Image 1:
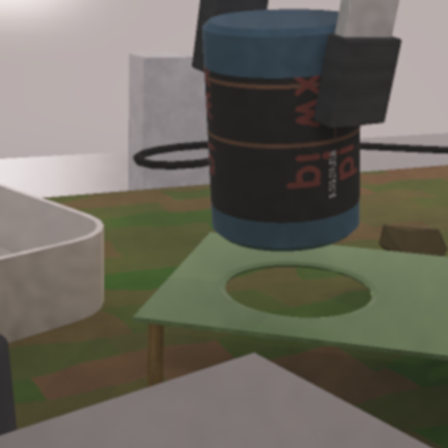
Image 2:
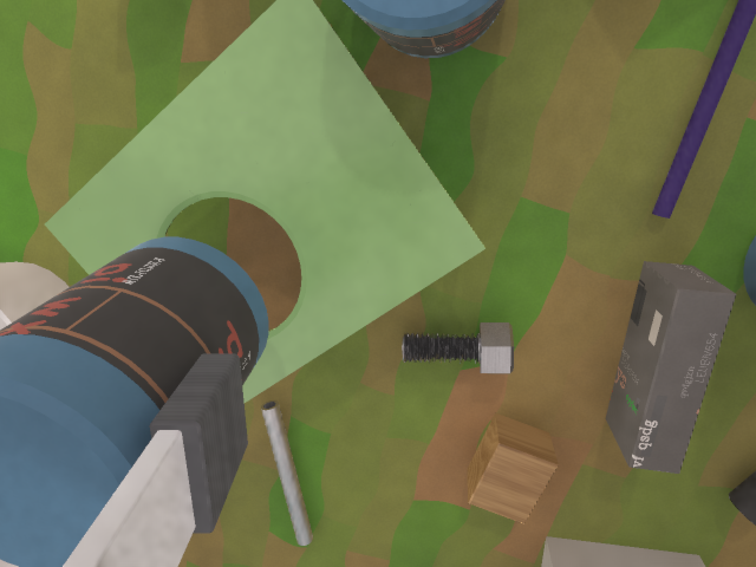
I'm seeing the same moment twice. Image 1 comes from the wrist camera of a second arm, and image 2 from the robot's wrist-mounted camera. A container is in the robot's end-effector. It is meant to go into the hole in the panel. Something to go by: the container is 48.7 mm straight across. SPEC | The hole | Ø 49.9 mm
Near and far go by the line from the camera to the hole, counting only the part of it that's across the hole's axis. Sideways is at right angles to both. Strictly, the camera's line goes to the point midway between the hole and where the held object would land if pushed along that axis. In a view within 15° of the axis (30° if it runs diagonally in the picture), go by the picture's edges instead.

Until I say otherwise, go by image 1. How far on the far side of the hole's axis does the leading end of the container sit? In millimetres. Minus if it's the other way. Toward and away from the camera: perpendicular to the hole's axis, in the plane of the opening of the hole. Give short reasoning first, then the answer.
Image 1: leading end at (285, 225), hole at (298, 287)
Image 2: leading end at (192, 311), hole at (229, 271)
Let g be the gap along the axis, d the offset away from image 1's camera, and s the offset to the right in image 1
s ≈ -5.5 mm
In image 1 it looks 19.9 mm out along the axis: 0.94 g + 0.35 d = 19.9
In image 2 it looks 3.2 mm across the axis (down is positive): -0.98 d - 0.17 s = 3.2
Solving: g = 22.0 mm, d = -2.3 mm
So: -2.3

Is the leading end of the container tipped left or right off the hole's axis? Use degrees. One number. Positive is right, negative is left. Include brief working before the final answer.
Leading end at (285, 225)
50 mm back along its center line: (282, 75)
If it were straight, that would be at (294, 74)
The difference has a component of 11.3 px left
At about 3.19 px/mm, that's 11.3 / 3.19 = 3.5 mm
Its back end leans asin(3.5 / 50) = 4° that way, so its leading end points right
So: 4

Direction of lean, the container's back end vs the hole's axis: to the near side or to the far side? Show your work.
If it were straight, the container would be seen about 73° from end-on
It's seen about 69° from end-on
Its back end leans 73 - 69 = 4° to the near side, so its leading end points to the far side
So: near side

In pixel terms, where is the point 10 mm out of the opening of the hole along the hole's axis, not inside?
(300, 259)

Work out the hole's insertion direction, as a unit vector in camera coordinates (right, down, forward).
[-0.05, 0.96, 0.27]

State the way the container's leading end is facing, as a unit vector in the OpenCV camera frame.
[0.03, 0.94, 0.34]

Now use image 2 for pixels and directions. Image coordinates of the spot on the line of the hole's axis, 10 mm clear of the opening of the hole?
(215, 281)

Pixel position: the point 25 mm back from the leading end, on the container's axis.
(146, 357)

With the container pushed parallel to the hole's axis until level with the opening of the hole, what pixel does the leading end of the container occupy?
(224, 286)

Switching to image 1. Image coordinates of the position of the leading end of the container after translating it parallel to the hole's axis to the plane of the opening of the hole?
(282, 288)
